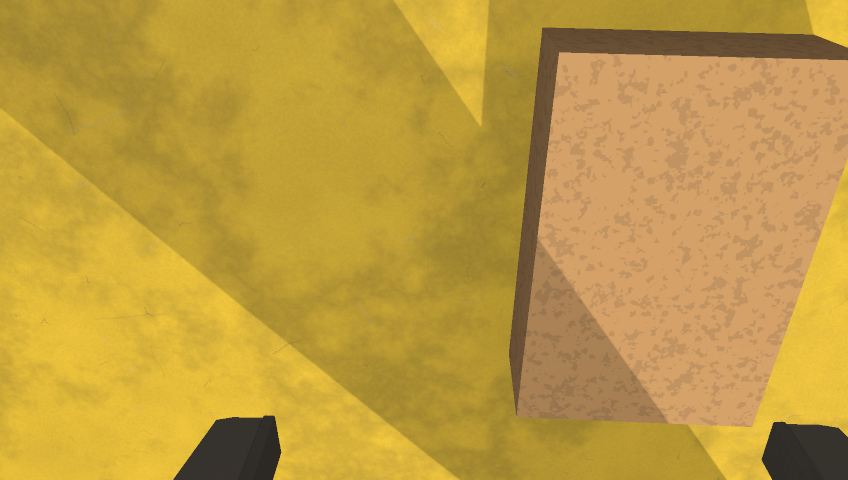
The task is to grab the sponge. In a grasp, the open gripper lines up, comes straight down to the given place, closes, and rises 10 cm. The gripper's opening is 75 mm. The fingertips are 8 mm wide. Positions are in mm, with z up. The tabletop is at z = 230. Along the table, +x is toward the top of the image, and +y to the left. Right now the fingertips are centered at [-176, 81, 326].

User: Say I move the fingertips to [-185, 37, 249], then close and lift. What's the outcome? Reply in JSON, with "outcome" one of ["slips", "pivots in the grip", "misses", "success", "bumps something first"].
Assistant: {"outcome": "success"}

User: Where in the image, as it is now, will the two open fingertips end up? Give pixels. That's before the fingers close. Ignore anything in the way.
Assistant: [514, 248] and [799, 248]

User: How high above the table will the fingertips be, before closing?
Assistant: 19 mm
